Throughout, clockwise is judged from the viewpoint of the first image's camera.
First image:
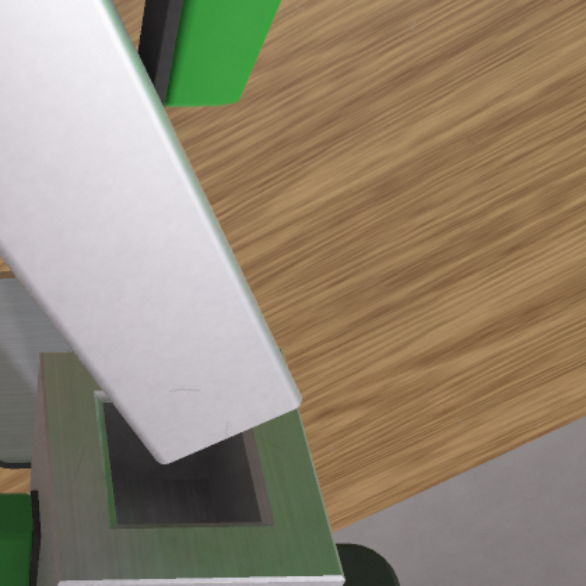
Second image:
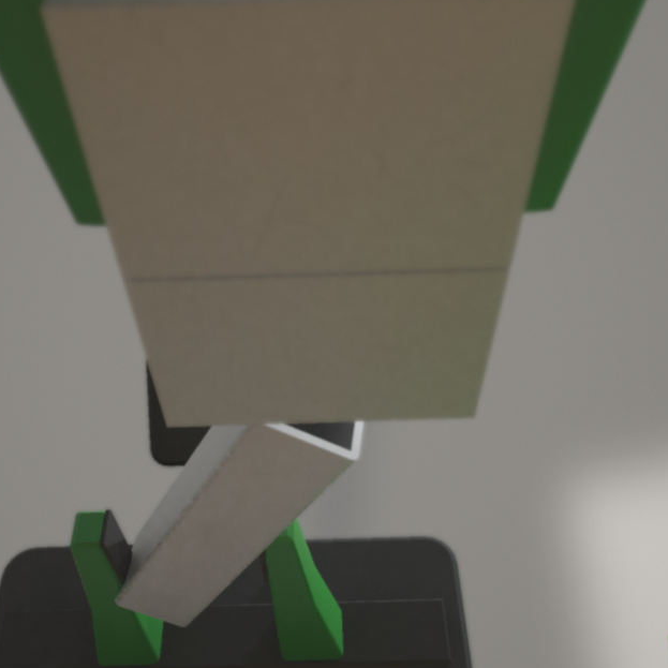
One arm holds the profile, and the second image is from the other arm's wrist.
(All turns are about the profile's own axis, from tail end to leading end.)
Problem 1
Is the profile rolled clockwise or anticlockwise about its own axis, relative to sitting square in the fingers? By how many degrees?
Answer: Anticlockwise, 10.6°
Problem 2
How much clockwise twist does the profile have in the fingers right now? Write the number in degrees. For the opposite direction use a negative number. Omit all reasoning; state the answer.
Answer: -10.6
